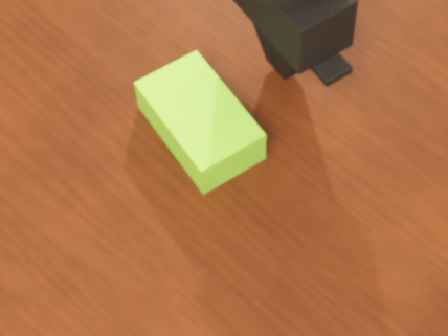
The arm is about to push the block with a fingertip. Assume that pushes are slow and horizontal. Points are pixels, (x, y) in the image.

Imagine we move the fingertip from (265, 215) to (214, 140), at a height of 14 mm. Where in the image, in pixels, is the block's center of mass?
(199, 120)

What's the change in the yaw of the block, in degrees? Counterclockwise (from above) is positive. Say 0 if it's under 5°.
0
